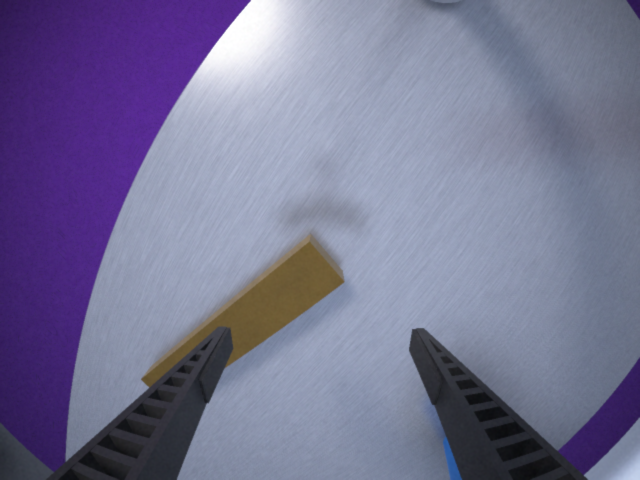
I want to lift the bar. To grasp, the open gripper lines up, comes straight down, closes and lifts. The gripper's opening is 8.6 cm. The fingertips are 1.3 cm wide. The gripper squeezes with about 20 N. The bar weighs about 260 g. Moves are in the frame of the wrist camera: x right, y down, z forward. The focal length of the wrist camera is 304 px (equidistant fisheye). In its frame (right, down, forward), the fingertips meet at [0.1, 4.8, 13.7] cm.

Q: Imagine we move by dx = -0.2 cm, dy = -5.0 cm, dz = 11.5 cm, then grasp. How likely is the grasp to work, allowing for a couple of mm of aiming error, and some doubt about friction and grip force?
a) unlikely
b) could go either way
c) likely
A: a
